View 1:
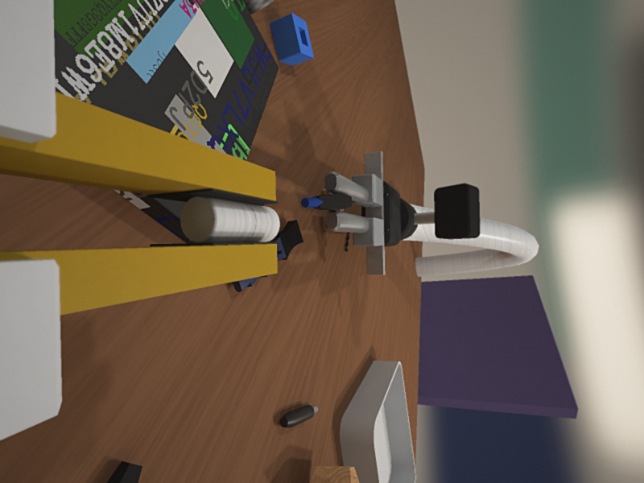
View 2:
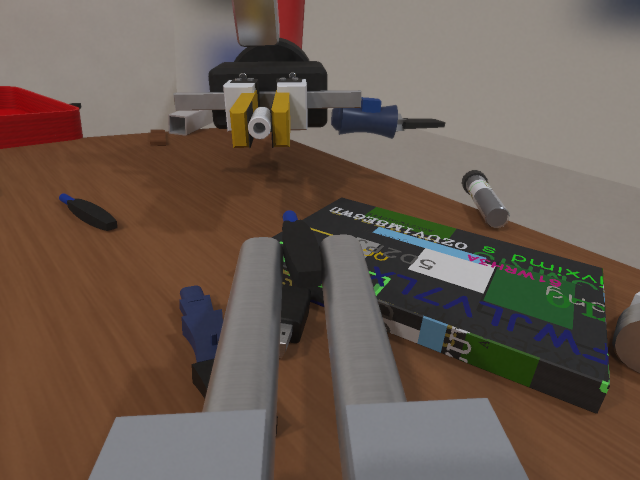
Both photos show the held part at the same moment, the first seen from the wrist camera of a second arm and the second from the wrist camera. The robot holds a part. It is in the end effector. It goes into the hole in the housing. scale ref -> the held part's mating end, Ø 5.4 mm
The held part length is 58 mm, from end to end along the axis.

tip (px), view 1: (304, 202)
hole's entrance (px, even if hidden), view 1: (265, 224)
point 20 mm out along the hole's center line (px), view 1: (294, 226)
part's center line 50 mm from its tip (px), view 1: (344, 201)
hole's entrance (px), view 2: (259, 128)
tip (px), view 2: (289, 216)
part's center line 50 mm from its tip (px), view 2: (306, 267)
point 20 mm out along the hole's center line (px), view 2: (256, 138)
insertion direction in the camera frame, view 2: [-0.06, -0.43, 0.90]
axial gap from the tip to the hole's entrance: 69 mm
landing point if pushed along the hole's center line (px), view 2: (290, 164)
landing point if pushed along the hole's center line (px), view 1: (217, 182)
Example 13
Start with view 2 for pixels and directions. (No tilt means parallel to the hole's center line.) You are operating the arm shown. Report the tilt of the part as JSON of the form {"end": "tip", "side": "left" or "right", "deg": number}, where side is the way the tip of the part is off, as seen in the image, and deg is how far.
{"end": "tip", "side": "left", "deg": 6.2}
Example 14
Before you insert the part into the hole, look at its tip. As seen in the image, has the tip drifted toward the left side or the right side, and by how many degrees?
The left side, 6.2 degrees
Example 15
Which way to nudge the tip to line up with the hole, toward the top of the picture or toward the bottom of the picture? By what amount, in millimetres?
up, 19 mm
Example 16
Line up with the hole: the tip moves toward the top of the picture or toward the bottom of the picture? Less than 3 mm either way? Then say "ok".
up
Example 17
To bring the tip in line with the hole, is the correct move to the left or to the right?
left
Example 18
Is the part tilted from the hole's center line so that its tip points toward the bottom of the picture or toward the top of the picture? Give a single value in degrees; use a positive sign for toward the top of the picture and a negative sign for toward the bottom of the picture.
-6.5
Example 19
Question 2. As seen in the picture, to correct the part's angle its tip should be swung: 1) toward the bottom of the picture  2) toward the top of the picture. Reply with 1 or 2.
2
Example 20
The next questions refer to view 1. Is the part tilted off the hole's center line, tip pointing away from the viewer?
yes
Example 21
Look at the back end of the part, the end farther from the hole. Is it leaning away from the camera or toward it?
Toward it
